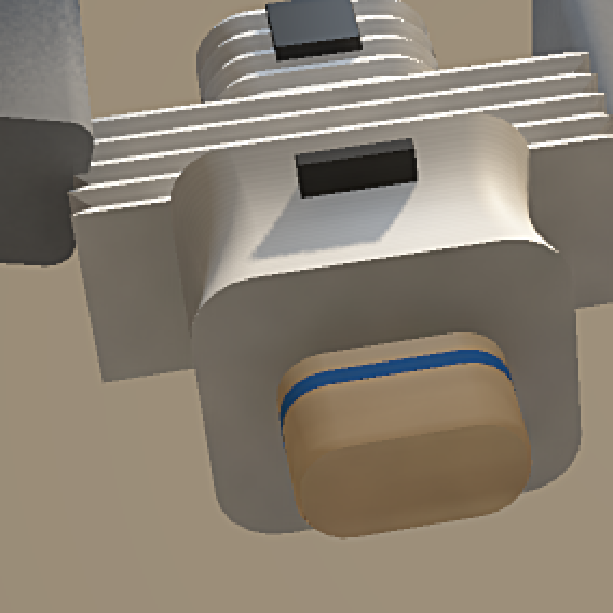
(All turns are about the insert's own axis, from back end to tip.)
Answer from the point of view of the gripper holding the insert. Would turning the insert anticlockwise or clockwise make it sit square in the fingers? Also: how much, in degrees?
Anticlockwise, 16 degrees
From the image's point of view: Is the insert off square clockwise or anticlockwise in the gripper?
Anticlockwise
